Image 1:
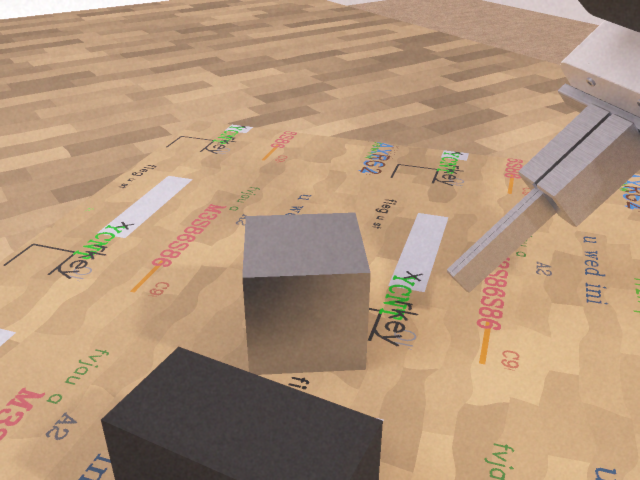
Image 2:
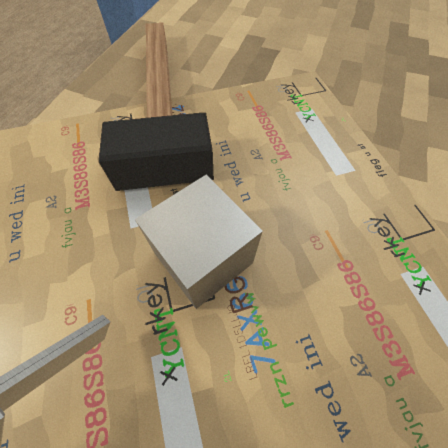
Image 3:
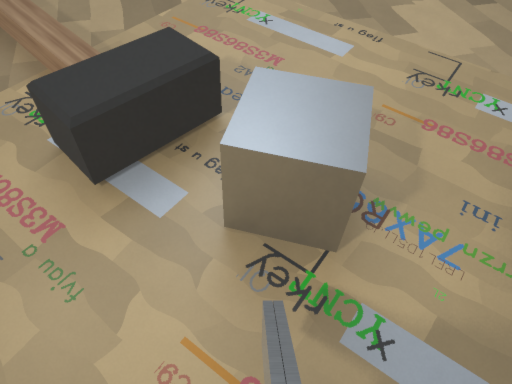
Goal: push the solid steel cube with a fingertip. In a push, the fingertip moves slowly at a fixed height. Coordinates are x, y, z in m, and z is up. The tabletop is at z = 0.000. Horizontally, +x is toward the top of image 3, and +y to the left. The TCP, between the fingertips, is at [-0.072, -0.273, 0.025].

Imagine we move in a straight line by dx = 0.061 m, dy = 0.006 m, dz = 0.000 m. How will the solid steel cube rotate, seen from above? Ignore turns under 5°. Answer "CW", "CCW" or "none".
CW
